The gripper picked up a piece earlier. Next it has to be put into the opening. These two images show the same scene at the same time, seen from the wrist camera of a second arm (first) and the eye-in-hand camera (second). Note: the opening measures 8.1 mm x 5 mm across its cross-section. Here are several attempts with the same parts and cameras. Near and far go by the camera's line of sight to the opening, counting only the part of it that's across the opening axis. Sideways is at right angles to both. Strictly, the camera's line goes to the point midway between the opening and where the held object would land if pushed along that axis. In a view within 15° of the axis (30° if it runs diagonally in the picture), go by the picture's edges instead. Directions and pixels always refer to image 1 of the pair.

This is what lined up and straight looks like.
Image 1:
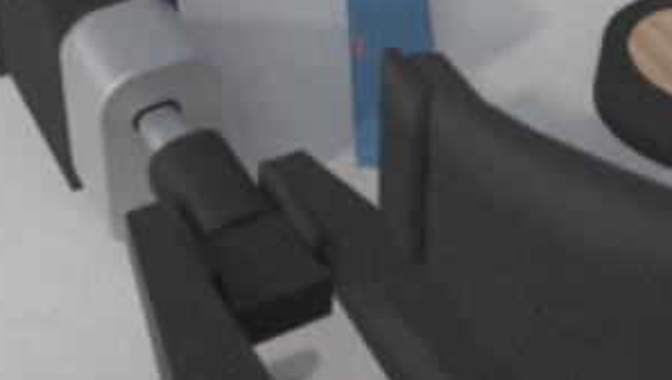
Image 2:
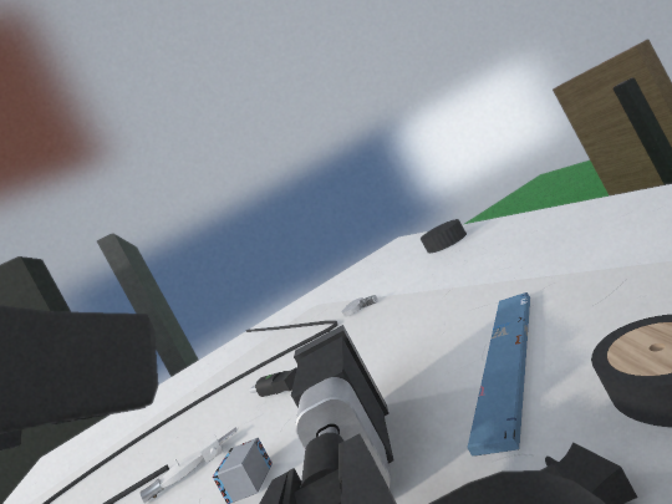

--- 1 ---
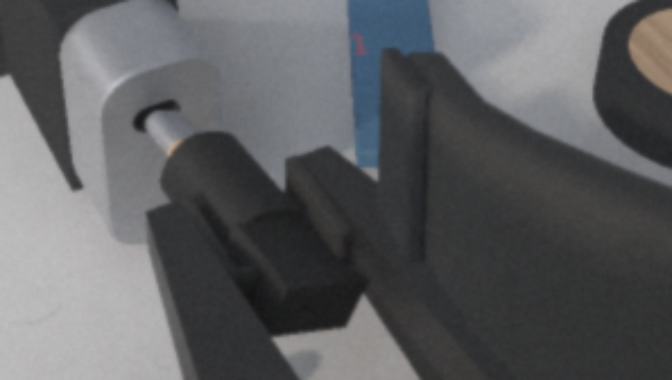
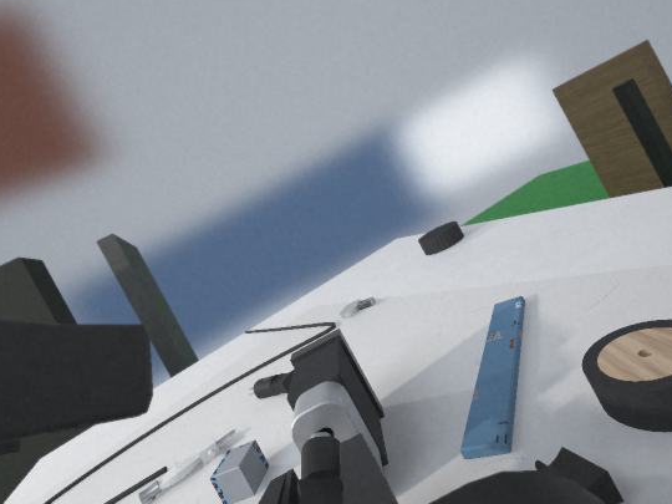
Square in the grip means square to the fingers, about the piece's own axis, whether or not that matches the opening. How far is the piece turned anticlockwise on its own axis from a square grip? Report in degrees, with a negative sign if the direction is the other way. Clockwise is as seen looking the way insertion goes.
-26.4
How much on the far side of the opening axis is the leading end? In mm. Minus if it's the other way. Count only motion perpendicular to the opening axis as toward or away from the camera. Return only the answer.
-1.2
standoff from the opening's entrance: 2.7 mm

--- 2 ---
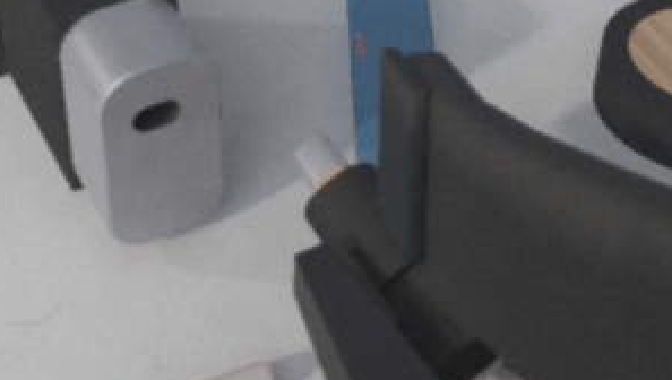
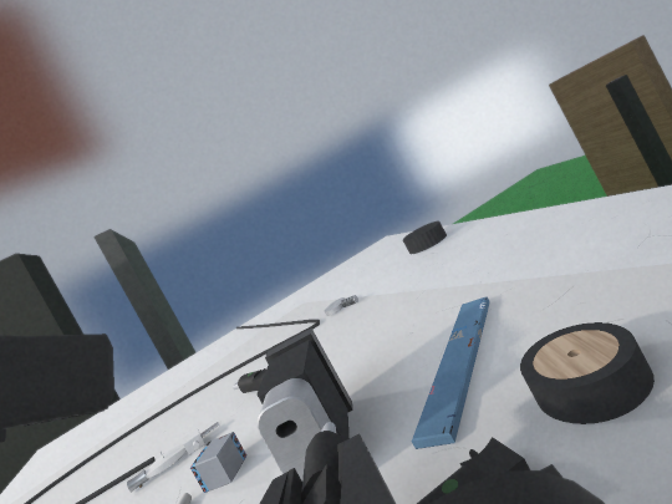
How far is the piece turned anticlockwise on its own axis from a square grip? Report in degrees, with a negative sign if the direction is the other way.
31.4
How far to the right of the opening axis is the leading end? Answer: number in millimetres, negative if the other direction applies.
17.0
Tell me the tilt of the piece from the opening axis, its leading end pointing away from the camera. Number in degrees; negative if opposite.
-1.4
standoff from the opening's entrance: 17.6 mm
